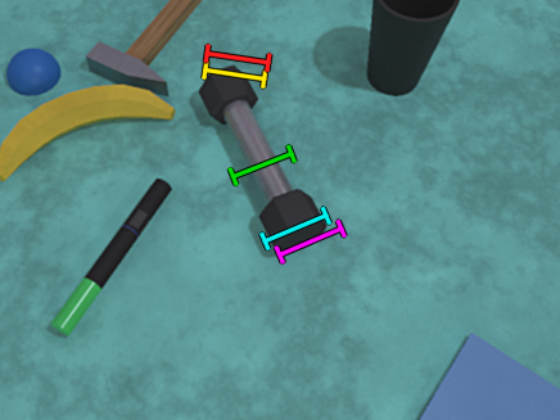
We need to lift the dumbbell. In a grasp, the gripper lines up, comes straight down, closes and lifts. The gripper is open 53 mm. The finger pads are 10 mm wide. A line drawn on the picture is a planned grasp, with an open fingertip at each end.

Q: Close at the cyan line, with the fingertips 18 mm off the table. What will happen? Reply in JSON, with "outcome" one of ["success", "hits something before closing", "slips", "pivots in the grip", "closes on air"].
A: {"outcome": "pivots in the grip"}
